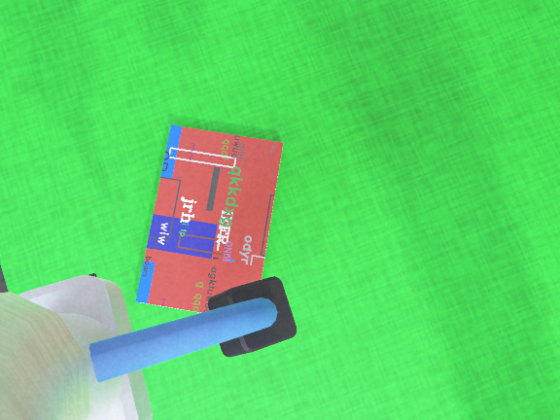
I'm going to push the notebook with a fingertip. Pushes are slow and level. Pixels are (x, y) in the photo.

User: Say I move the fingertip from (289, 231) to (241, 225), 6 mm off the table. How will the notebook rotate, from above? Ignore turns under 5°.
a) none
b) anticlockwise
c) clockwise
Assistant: a
